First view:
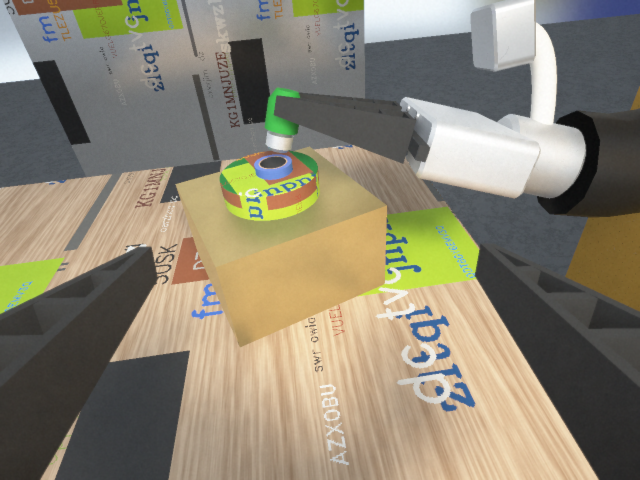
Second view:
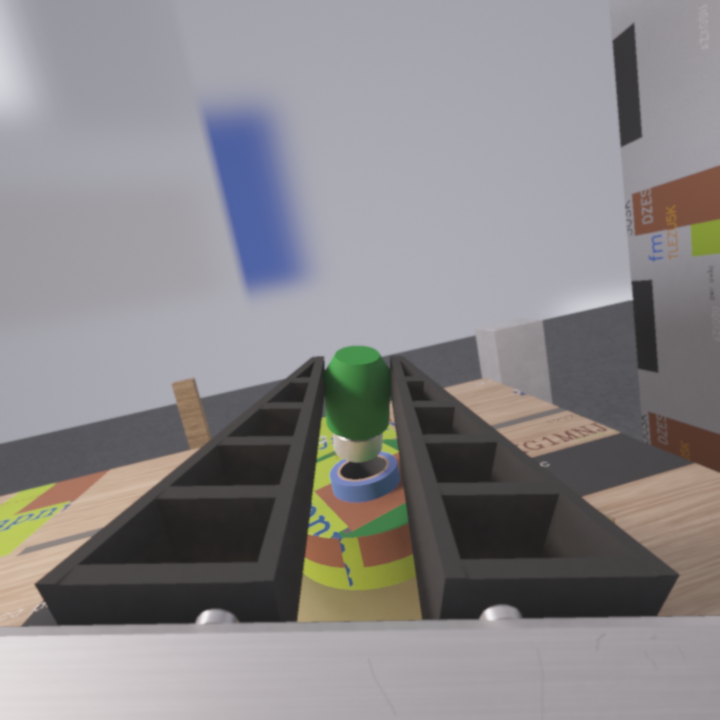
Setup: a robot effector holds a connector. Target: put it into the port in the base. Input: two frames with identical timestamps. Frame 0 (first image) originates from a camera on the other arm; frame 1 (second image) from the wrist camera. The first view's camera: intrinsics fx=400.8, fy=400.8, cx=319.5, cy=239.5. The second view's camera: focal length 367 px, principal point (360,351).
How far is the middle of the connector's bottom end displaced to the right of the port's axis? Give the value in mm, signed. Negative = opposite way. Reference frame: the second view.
-0.6
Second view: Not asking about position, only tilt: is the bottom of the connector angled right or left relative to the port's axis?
Left
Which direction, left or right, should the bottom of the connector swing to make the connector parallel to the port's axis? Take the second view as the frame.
Right
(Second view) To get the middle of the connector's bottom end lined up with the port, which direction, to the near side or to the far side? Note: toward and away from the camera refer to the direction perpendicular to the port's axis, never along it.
Far side
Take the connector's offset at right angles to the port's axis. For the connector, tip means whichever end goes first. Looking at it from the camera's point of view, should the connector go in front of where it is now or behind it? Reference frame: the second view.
behind
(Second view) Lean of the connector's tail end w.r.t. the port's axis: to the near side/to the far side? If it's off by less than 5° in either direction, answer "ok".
Near side
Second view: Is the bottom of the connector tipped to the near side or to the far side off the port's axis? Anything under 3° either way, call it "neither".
Far side
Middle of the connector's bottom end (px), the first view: (278,150)
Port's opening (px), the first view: (272,162)
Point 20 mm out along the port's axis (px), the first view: (268,135)
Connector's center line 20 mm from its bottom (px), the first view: (282,121)
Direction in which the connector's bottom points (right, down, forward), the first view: [-0.20, 0.88, 0.44]
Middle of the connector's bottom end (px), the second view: (358,450)
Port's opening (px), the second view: (363,467)
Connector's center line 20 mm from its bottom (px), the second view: (357,405)
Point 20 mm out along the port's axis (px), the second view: (352,419)
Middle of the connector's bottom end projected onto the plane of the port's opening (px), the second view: (363,473)
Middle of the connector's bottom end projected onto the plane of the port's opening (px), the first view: (279,162)
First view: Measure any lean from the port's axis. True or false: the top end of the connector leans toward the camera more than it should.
False
